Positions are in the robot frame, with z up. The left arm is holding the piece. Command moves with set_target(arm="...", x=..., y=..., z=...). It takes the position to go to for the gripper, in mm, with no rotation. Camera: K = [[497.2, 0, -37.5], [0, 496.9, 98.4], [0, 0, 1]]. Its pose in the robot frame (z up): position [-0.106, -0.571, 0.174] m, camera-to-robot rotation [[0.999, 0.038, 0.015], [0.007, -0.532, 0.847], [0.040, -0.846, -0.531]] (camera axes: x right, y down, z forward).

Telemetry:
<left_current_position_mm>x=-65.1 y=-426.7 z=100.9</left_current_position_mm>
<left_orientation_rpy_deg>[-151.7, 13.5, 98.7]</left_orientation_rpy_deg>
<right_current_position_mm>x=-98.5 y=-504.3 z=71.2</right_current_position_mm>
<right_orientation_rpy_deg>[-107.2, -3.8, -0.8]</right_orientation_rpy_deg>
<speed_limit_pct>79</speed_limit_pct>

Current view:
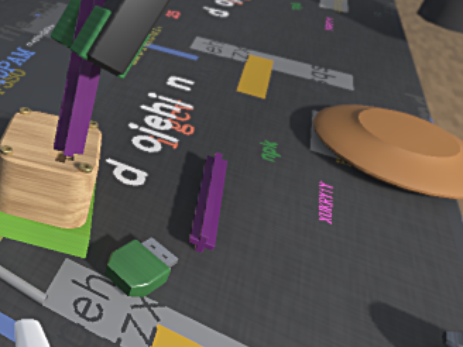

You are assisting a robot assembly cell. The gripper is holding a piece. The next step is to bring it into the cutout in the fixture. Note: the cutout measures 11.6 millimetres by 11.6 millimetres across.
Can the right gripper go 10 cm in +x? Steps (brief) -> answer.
Now at x=-98.5 y=-504.3 z=71.2
Move by x=100.0 y=0.0 z=0.0
x: -98.5 + 100.0 = 1.5
y: -504.3 + 0.0 = -504.3
z: 71.2 + 0.0 = 71.2
So: set_target(arm="right", x=1.5, y=-504.3, z=71.2)
